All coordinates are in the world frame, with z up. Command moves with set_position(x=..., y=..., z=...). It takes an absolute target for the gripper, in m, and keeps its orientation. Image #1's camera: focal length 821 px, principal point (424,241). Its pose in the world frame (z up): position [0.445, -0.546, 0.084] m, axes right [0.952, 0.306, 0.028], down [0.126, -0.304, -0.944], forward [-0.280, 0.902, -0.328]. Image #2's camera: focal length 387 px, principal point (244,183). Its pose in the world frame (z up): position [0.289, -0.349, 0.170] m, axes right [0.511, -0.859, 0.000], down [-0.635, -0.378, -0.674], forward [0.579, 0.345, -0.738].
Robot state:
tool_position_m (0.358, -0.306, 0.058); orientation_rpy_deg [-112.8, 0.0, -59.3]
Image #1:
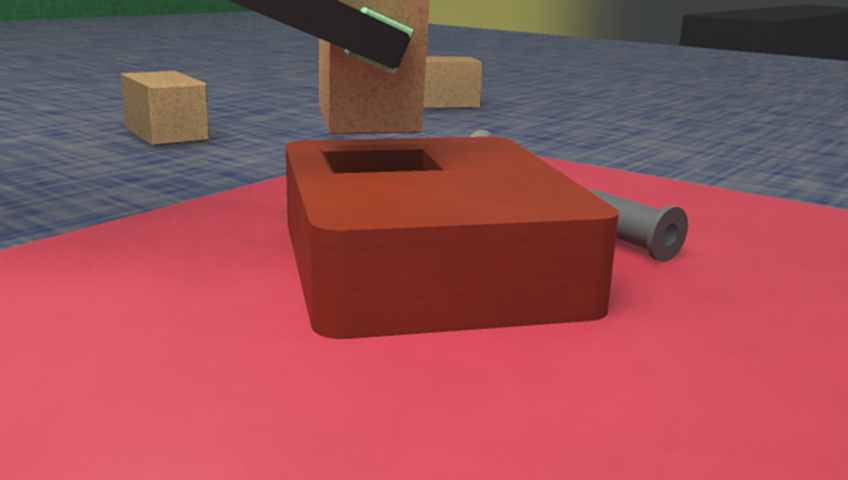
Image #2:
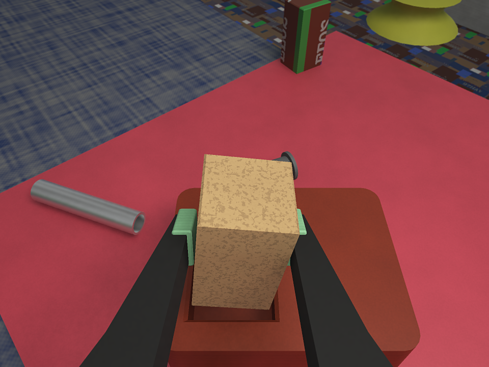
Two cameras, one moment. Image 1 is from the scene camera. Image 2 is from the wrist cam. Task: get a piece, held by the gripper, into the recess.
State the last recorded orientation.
[-112.8, 0.0, -59.3]
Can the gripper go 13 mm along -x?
set_position(x=0.345, y=-0.306, z=0.058)
